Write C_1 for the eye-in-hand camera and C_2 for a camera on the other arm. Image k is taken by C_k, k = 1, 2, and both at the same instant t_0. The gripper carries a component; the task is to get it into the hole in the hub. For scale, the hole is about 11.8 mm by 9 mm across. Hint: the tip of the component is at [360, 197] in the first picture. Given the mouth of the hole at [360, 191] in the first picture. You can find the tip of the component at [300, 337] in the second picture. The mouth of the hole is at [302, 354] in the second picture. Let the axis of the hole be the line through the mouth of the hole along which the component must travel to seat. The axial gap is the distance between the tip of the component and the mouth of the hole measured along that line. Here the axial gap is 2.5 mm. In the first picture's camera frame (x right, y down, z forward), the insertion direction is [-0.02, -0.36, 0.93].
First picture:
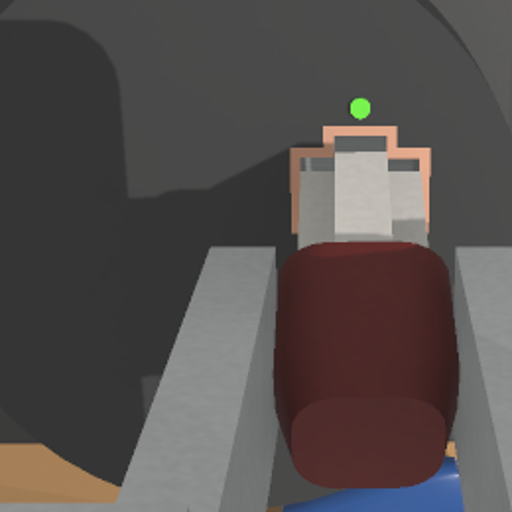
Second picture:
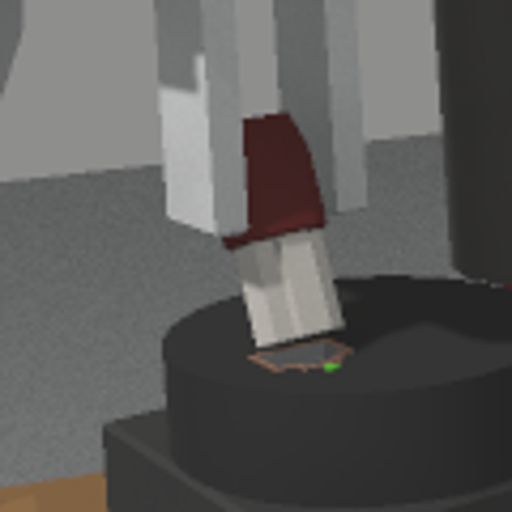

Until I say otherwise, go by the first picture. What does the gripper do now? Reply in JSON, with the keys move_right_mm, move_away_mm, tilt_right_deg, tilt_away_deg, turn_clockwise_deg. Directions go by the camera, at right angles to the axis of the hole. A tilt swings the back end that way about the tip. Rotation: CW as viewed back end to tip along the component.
{"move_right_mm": 0.0, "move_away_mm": 0.0, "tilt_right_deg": 0, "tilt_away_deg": -20, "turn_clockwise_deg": 0}
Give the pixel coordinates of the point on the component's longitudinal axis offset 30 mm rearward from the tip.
[367, 415]
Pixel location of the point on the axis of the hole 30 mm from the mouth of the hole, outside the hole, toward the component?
[362, 294]
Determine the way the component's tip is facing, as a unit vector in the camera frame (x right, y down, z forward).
[-0.03, -0.65, 0.76]
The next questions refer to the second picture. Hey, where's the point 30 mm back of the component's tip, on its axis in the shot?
[253, 142]
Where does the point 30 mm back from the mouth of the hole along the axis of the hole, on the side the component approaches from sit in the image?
[289, 155]
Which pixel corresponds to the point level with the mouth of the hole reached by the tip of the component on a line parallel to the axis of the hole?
[302, 354]
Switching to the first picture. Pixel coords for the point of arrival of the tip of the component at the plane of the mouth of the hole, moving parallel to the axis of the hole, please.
[360, 191]
